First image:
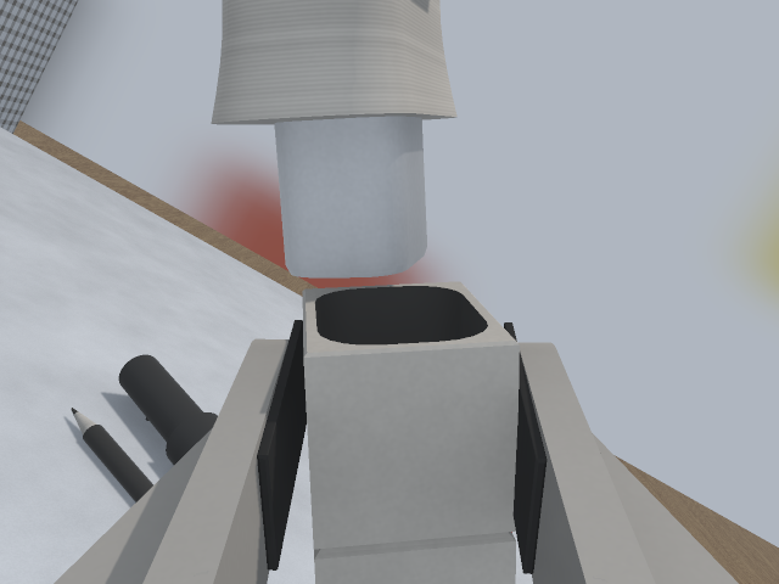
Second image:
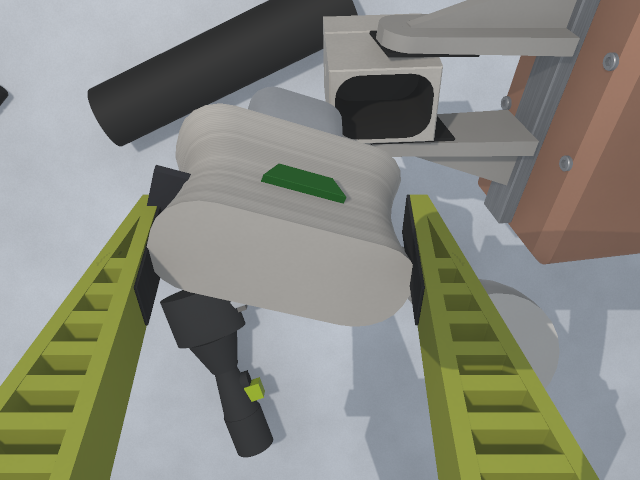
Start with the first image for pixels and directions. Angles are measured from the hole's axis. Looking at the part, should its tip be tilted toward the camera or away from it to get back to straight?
away

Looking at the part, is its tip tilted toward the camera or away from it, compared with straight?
toward

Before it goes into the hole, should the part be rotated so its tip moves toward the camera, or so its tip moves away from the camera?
It should be rotated so its tip moves away from the camera.

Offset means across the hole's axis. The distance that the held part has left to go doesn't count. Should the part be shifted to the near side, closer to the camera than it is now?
Yes

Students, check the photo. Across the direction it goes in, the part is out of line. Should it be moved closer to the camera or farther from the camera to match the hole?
Closer

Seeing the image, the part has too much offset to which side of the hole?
The left

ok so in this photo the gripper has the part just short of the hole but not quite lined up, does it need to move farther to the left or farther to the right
farther to the right

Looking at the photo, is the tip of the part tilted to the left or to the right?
To the right.
